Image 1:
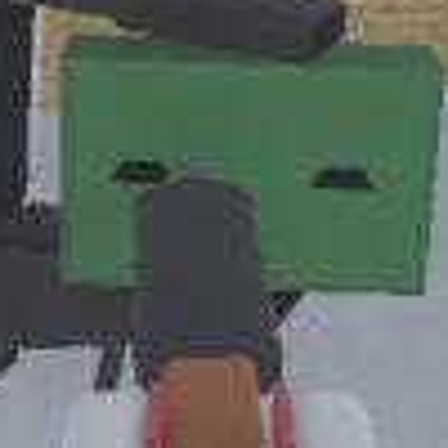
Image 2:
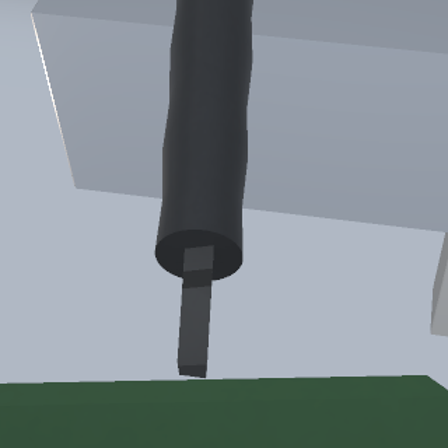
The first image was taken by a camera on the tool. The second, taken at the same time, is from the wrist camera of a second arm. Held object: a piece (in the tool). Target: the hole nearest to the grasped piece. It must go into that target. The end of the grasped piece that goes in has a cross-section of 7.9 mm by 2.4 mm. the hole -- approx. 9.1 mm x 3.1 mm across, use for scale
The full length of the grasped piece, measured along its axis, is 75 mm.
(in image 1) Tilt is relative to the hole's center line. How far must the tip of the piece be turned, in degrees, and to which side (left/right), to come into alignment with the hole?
4 degrees, right
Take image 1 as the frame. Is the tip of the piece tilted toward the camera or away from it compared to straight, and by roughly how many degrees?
Toward the camera, 3°
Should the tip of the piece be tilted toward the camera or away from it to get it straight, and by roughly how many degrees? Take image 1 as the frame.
Away from the camera, 3°
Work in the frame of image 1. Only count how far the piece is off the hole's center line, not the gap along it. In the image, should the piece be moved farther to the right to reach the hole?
No
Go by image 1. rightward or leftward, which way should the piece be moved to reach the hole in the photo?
leftward
